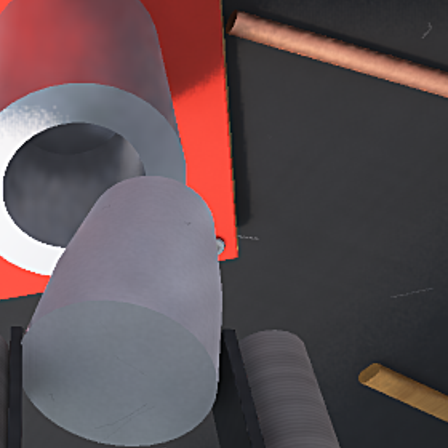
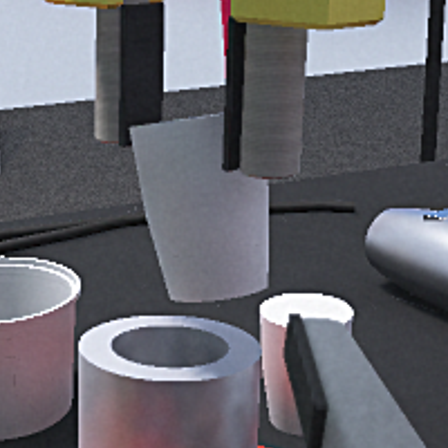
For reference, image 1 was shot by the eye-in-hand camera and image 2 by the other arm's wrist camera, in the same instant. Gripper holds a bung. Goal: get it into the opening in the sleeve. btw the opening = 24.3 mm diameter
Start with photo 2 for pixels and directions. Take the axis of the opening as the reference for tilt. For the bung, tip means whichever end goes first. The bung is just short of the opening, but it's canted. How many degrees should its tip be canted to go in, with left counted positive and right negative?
+9.4°
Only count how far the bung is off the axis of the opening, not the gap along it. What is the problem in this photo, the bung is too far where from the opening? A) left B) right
B
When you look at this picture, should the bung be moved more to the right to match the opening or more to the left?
left
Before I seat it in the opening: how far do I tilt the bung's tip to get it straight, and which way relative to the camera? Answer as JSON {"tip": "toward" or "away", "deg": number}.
{"tip": "away", "deg": 7.9}
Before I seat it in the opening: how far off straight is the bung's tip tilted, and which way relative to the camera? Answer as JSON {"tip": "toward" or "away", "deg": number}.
{"tip": "toward", "deg": 7.9}
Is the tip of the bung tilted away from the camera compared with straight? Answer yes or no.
no
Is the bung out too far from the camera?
No
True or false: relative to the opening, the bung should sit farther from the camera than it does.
True
